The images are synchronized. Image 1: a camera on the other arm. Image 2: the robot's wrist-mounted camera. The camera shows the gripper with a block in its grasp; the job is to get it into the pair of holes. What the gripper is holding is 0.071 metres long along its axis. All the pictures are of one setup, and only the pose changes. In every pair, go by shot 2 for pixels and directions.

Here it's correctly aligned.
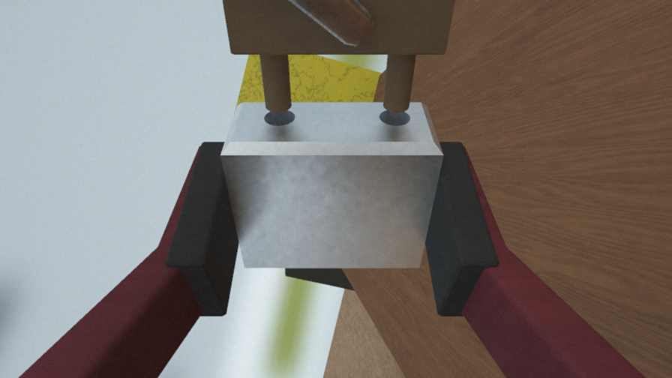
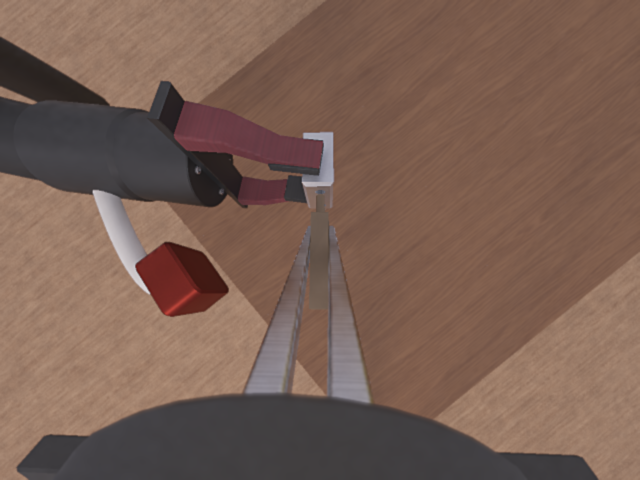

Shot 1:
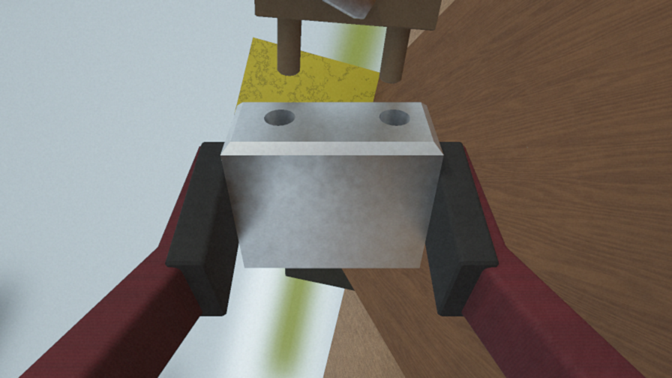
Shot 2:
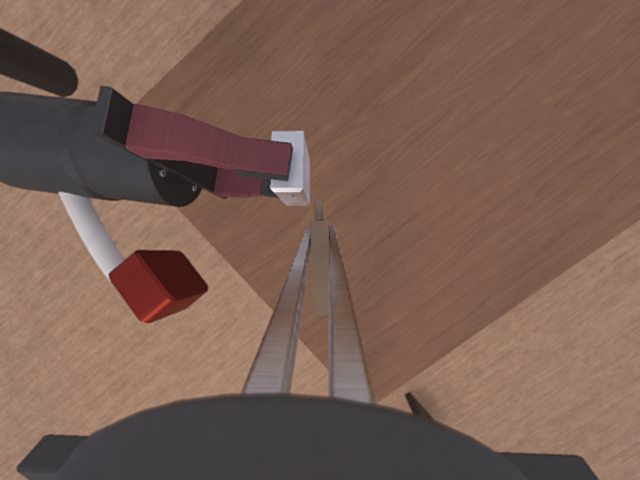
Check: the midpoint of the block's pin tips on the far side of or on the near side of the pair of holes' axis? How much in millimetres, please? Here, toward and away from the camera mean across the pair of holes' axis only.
near side, 1.0 mm
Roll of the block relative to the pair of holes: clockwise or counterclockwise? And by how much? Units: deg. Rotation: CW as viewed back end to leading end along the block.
0°
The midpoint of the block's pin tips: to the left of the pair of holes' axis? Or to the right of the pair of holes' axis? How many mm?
right, 16.6 mm
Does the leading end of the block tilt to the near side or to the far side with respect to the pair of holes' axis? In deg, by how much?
near side, 4°
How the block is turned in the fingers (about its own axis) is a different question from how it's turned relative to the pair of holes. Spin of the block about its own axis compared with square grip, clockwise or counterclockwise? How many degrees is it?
0°
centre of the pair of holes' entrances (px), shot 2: (294,200)

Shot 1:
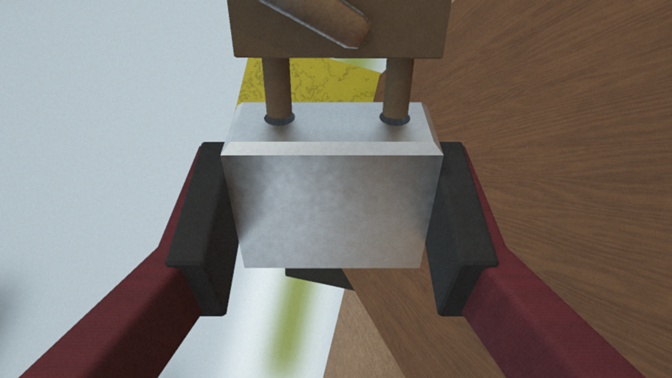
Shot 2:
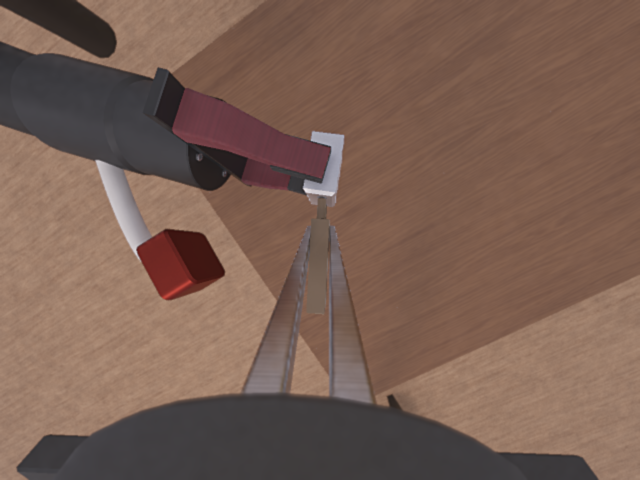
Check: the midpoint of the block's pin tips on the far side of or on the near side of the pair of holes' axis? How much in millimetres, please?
0.0 mm
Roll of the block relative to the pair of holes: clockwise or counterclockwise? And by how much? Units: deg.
0°
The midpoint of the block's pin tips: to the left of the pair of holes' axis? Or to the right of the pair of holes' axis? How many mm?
right, 0.1 mm
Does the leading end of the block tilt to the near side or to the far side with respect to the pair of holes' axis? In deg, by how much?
0°
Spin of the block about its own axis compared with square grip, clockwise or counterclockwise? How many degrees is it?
counterclockwise, 1°
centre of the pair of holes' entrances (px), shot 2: (322,201)

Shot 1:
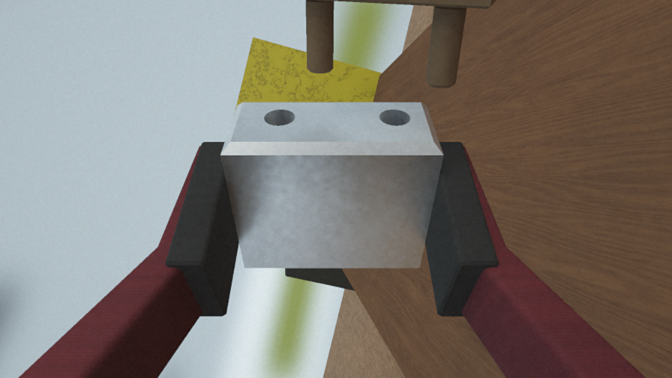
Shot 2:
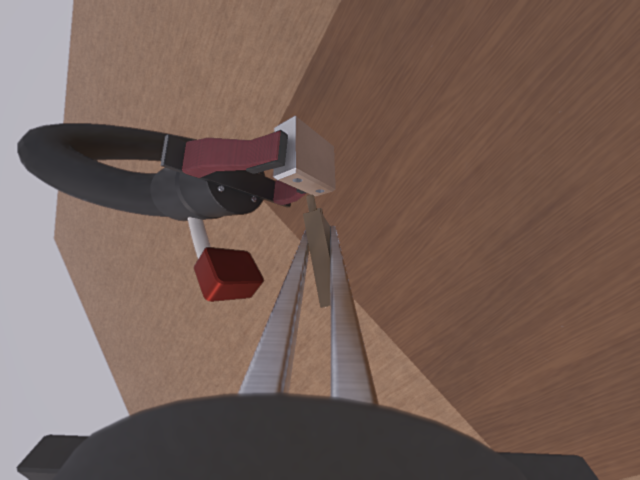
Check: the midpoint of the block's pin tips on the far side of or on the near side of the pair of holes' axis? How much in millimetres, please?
far side, 6.9 mm
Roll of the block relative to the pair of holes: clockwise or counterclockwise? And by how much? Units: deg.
clockwise, 24°
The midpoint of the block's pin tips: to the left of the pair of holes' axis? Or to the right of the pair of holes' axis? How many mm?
right, 3.5 mm
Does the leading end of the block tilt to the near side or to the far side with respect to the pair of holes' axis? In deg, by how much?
far side, 7°
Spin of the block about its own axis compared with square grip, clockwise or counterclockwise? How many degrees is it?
counterclockwise, 11°
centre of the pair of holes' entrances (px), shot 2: (309,186)

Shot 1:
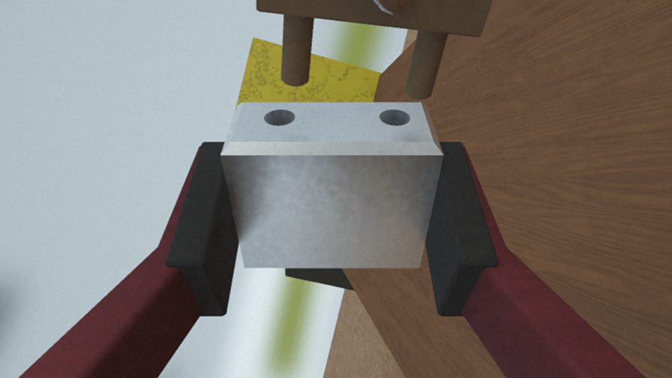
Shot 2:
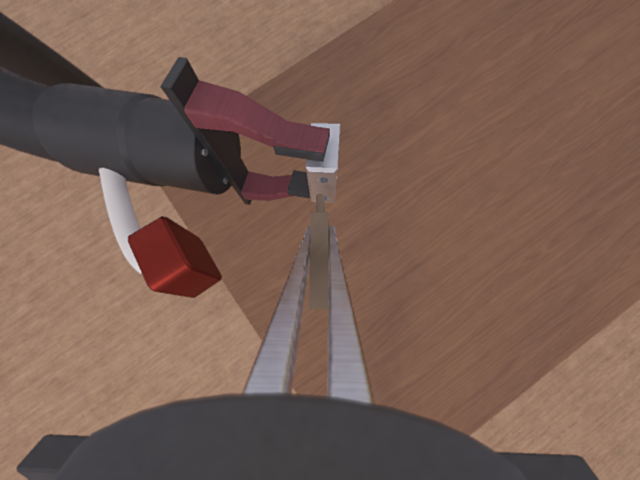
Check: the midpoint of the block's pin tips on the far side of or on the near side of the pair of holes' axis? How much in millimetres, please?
far side, 3.8 mm
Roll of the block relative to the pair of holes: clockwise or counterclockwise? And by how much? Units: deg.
0°
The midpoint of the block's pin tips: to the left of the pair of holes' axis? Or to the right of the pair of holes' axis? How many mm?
left, 1.4 mm
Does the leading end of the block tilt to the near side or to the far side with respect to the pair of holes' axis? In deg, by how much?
near side, 6°
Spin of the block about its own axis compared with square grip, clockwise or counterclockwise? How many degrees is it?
0°
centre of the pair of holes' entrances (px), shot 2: (324,190)
